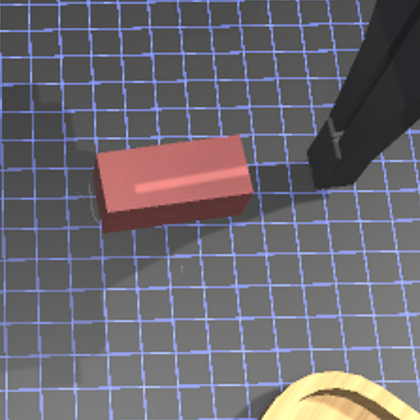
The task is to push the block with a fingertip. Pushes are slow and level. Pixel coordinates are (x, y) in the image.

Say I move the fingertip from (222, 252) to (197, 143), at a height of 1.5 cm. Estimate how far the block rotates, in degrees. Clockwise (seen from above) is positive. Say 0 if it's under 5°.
-55
